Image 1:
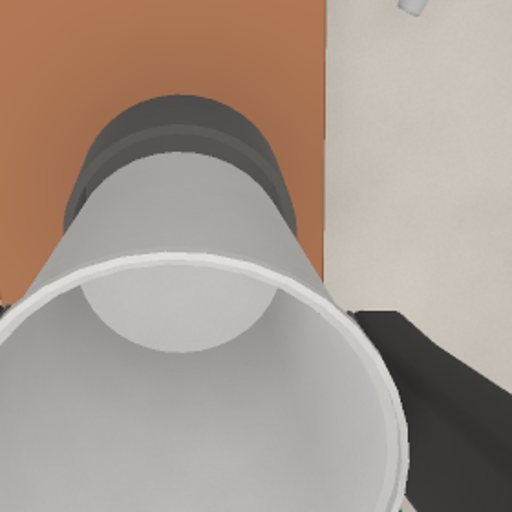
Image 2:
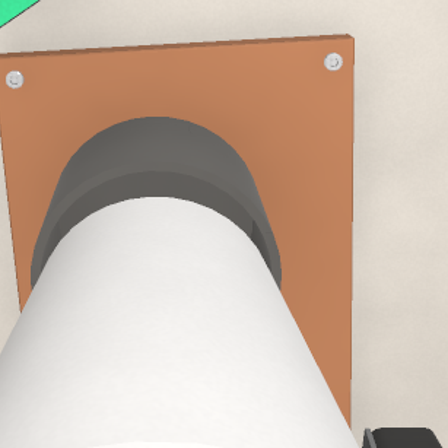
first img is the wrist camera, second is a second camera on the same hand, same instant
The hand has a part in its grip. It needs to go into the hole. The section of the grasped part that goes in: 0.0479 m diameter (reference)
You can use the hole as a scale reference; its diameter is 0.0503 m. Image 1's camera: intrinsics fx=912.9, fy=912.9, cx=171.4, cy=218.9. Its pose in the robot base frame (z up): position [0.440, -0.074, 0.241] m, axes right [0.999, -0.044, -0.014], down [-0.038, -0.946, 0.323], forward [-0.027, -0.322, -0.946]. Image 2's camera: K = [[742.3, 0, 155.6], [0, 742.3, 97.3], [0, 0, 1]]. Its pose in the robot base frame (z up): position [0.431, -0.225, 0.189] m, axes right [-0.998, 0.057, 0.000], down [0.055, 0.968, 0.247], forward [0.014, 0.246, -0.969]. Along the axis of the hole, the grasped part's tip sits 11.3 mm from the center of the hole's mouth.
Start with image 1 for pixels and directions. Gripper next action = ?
It's lined up and straight, so guide it straight in.
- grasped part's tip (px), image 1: [179, 257]
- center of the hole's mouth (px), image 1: [179, 239]
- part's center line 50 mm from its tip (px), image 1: [177, 364]
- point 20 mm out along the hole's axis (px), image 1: [179, 271]
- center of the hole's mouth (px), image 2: [156, 280]
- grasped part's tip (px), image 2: [156, 307]
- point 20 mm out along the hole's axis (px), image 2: [156, 330]
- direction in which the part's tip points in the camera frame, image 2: [0.00, -0.25, 0.97]
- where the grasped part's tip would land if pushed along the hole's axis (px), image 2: [156, 280]
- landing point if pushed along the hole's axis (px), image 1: [179, 239]
